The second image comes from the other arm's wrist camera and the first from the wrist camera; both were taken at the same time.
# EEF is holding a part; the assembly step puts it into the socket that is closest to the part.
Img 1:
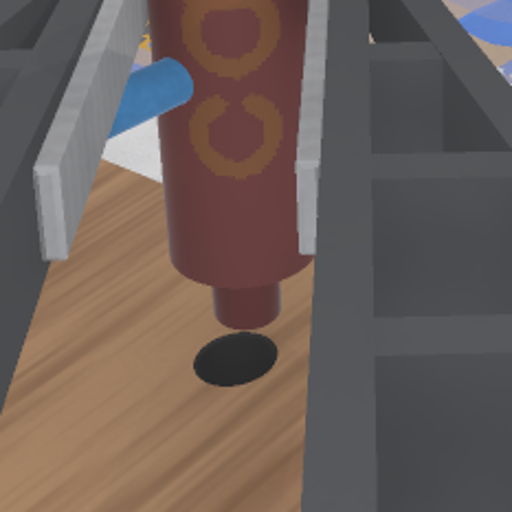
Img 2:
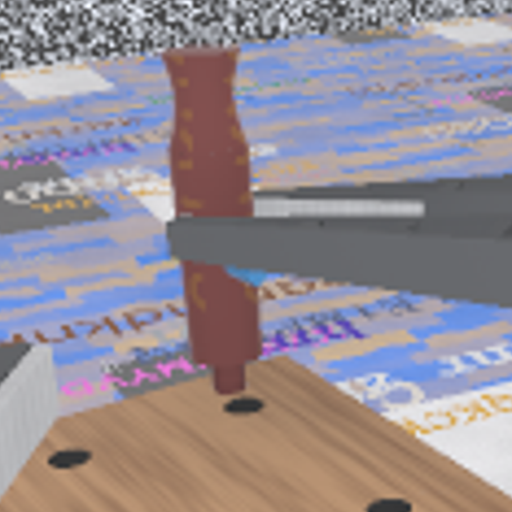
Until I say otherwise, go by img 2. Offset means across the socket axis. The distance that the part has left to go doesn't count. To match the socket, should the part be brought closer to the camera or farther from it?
Closer
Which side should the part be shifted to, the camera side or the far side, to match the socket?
The camera side, 2.4 mm.
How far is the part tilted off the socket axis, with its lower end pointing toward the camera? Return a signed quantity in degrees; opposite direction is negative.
5.2
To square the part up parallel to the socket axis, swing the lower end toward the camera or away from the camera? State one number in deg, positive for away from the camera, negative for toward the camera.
5.2
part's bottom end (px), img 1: [247, 311]
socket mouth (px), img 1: [235, 358]
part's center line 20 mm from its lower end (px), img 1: [237, 118]
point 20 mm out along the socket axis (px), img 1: [204, 170]
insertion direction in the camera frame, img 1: [0.09, 0.93, 0.37]
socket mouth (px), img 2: [244, 406]
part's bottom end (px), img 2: [230, 389]
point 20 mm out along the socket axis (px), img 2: [235, 311]
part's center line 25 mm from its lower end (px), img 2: [219, 265]
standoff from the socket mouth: 2.8 mm
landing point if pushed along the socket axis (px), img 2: [231, 402]
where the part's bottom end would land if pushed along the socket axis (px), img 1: [251, 335]
